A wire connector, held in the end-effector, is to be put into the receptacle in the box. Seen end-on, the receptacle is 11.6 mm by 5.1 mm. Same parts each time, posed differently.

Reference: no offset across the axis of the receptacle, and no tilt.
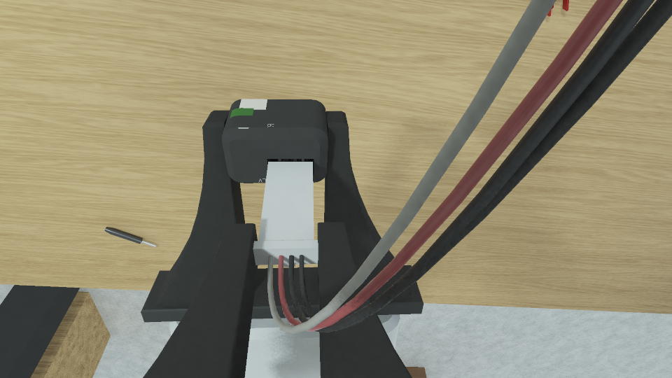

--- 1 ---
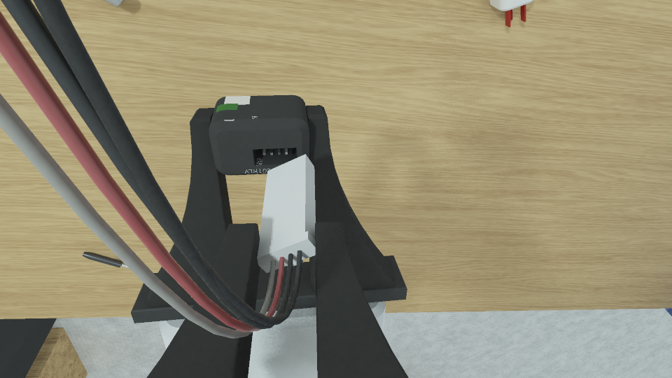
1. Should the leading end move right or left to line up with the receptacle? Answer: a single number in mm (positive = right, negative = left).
-3.9
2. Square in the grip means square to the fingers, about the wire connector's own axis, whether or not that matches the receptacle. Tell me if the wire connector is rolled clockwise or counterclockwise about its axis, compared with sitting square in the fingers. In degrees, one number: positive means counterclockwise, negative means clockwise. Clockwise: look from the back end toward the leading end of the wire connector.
+29
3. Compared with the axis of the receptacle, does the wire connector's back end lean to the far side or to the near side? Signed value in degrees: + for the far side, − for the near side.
+3
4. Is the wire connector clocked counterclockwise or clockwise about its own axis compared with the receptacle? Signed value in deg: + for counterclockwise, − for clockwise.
+29
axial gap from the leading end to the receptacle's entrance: 7.8 mm

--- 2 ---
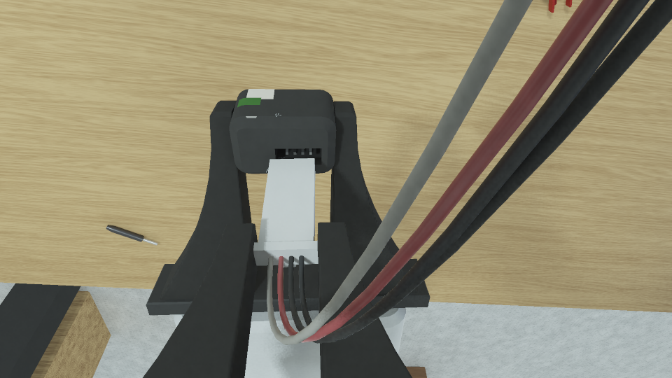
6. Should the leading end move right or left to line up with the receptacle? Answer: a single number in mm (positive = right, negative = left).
+1.4
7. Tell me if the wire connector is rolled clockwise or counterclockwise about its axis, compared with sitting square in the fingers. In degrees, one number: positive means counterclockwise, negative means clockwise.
+3
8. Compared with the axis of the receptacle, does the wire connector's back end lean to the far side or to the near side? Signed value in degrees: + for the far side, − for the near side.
+3
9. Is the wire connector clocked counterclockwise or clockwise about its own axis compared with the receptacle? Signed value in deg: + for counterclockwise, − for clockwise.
+3
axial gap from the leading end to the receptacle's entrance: 1.5 mm

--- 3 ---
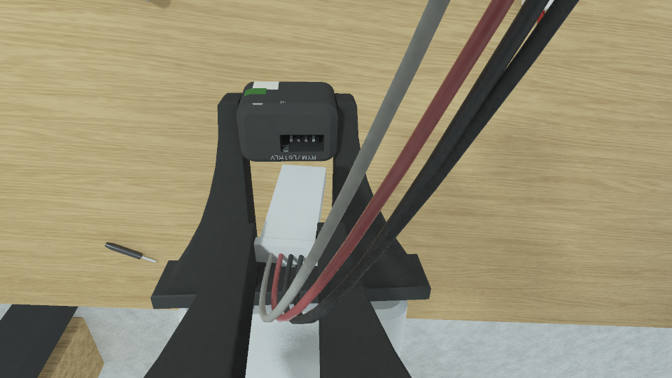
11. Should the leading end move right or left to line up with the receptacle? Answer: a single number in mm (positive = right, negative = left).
-0.6
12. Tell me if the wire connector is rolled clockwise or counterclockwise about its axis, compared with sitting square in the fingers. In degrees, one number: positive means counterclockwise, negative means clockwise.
0
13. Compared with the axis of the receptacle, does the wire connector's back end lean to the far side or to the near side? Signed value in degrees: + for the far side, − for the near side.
0
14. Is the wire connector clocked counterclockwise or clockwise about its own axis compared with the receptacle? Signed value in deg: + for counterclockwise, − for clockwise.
0
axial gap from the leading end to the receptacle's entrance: 7.3 mm

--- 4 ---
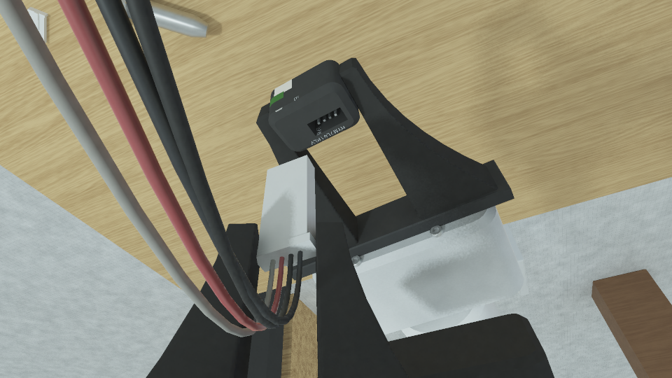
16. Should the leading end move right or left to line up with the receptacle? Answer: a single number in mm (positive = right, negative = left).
+10.5
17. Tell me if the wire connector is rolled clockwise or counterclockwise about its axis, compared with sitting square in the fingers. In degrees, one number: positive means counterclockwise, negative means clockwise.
+25
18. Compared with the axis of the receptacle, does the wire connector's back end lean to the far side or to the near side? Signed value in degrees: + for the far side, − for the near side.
-3
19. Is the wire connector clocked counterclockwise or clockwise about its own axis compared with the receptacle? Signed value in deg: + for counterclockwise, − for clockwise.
-7
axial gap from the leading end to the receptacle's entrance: 24.9 mm

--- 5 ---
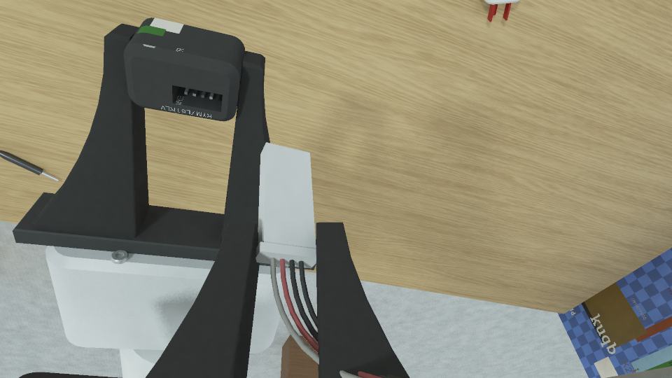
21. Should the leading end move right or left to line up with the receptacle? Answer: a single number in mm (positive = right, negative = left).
-22.6
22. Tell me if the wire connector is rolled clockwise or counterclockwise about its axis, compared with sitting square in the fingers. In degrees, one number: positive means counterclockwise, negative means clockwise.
-23
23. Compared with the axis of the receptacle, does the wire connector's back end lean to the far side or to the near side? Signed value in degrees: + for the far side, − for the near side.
+8
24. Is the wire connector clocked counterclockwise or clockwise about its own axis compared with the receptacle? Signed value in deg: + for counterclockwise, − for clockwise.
-9
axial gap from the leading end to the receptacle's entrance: 12.0 mm

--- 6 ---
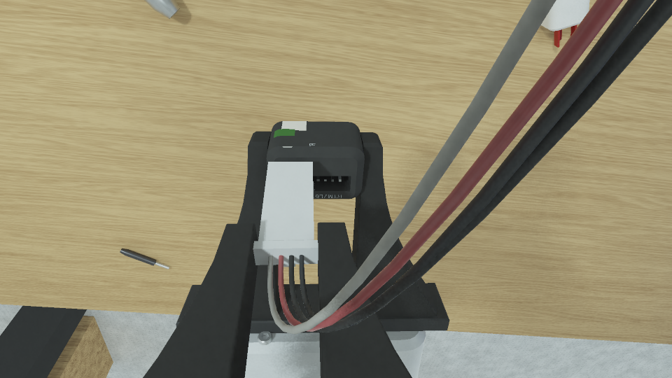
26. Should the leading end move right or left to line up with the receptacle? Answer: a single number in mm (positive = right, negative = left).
+10.1
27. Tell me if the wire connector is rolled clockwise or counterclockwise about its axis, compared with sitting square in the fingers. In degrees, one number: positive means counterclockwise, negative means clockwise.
0
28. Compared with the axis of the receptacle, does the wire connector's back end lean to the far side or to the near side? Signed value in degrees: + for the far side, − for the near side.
+4
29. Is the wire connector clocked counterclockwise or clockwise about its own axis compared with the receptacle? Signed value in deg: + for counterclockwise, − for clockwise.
0
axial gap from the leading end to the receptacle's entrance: 2.9 mm

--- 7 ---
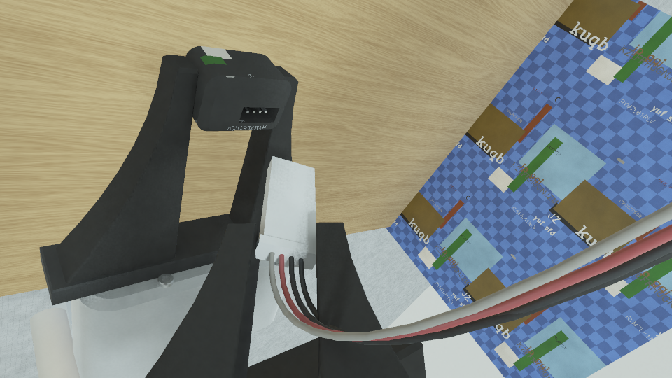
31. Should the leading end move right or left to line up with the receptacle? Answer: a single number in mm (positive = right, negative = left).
+1.6
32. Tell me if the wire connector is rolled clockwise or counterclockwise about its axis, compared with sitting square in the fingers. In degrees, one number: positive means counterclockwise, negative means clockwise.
-21
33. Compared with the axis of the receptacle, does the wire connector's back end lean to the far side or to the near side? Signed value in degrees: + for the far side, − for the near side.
-24
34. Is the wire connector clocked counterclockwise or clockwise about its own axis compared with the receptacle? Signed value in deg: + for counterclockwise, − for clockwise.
+1
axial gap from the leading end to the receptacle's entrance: 22.0 mm
